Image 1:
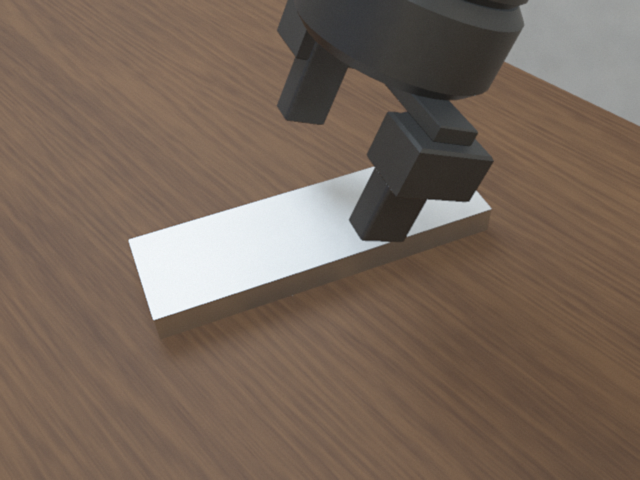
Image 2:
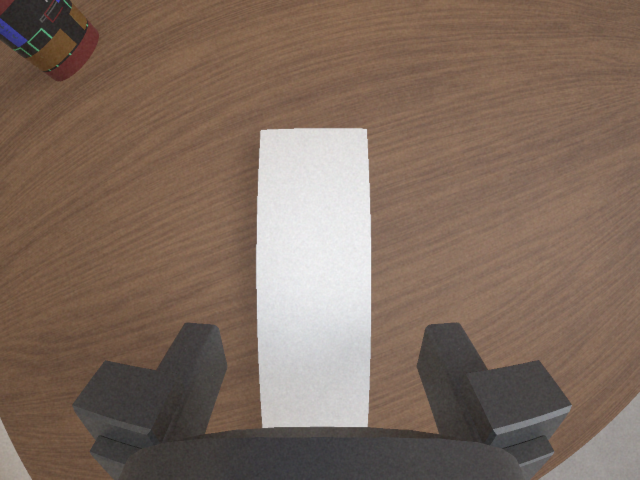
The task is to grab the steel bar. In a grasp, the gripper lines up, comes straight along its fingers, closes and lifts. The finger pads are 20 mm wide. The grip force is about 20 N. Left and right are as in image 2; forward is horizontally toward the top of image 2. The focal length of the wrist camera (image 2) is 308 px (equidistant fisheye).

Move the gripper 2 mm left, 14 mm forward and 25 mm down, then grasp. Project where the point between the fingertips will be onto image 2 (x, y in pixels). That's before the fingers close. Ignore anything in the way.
[316, 297]

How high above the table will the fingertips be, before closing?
11 mm

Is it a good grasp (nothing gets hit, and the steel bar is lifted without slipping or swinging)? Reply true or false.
true

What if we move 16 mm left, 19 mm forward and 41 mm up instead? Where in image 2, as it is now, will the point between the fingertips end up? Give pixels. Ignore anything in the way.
[236, 308]
